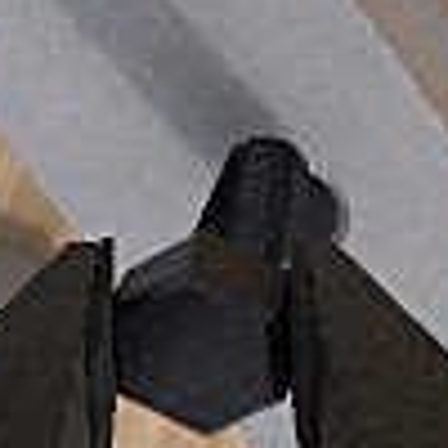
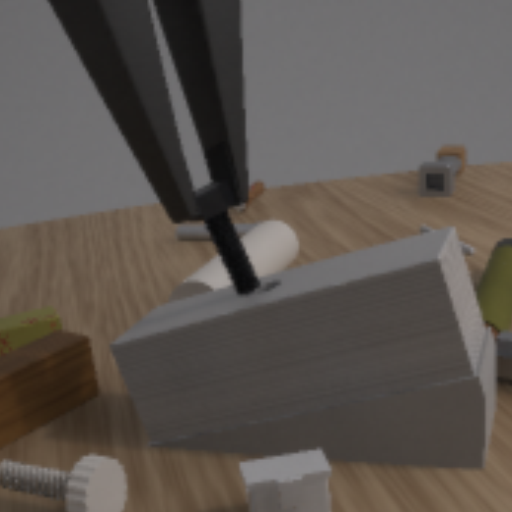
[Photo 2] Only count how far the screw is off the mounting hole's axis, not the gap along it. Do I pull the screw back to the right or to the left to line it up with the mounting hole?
right

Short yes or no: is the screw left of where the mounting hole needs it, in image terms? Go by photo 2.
Yes

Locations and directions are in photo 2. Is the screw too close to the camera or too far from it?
Too far

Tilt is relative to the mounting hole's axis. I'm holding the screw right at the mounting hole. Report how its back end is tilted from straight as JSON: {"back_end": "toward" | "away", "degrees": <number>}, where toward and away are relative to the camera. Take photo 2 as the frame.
{"back_end": "toward", "degrees": 5.1}

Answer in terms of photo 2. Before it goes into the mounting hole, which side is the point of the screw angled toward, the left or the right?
It's angled toward the right.

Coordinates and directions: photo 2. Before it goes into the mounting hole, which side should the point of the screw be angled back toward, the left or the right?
It should be angled back toward the left.

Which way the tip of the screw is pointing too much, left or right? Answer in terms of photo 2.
It points too much to the right.
